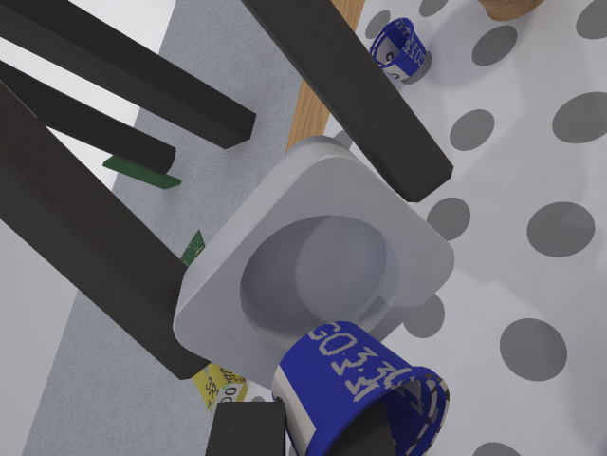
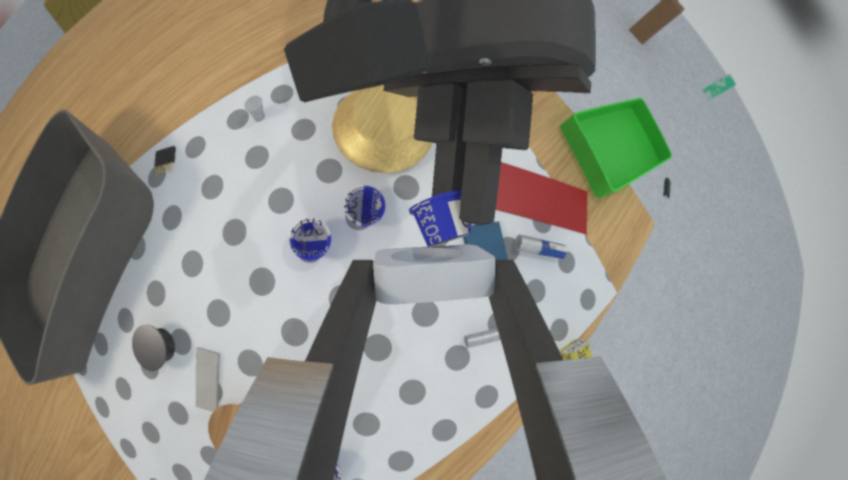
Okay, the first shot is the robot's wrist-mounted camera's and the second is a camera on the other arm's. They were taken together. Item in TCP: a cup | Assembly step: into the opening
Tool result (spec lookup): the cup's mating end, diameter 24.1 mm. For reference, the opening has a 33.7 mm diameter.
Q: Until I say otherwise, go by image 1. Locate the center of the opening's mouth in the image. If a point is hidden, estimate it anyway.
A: [322, 289]

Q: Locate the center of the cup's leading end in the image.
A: [322, 368]

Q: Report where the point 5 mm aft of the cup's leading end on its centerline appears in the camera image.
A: [335, 385]

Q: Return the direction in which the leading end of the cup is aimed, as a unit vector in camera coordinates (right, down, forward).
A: [-0.49, -0.38, 0.78]

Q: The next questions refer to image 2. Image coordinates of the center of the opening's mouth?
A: [426, 254]

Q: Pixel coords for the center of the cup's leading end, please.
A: [450, 239]

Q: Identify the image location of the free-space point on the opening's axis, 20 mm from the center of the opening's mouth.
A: [425, 211]

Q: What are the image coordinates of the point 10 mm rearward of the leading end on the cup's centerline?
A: [444, 220]

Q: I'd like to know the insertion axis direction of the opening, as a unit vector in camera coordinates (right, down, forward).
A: [0.03, 0.99, 0.16]

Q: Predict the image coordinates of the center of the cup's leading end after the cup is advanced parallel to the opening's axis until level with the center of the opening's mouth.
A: [450, 248]

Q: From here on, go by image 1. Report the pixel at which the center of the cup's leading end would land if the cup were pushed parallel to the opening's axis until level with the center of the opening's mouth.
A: [318, 353]

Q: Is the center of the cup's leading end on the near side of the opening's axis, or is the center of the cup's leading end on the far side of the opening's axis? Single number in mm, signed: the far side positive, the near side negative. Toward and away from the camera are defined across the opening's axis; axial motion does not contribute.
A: 16.7

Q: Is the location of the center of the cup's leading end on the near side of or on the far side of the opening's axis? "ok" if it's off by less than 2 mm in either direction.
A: Far side

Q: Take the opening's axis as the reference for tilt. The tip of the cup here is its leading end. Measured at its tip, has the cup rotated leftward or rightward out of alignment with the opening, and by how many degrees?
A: Leftward, 19.9°

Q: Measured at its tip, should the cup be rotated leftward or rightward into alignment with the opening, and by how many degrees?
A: Rightward, 19.9°

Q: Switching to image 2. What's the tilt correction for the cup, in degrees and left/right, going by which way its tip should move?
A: 16.0° left
